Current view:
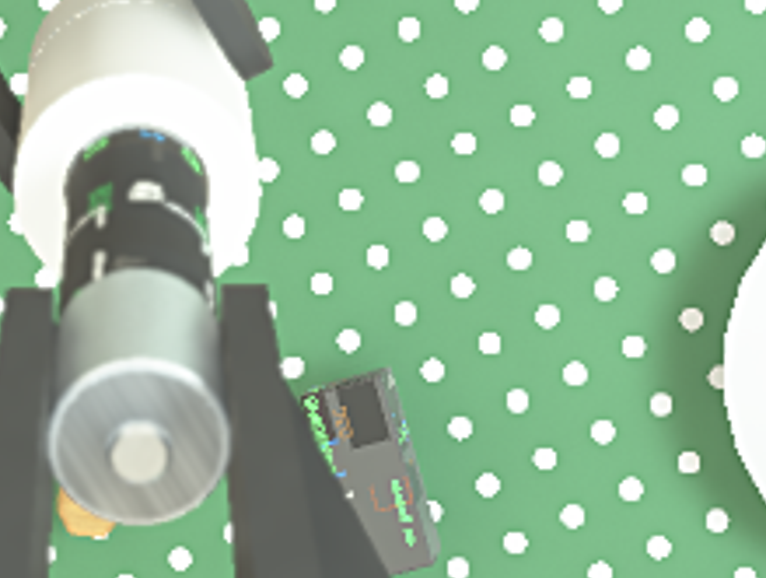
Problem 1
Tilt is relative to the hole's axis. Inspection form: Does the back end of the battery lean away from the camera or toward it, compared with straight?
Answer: The back end leans 3° toward the camera.
